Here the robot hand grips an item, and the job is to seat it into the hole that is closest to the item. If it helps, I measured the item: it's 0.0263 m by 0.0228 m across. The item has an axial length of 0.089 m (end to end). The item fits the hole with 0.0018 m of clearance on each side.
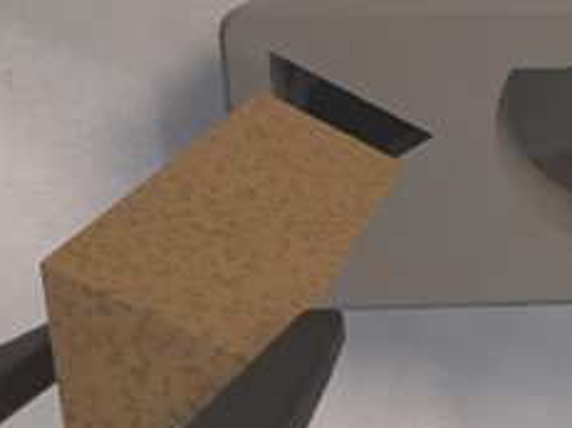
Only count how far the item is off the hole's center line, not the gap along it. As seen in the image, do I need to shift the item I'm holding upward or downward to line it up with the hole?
upward
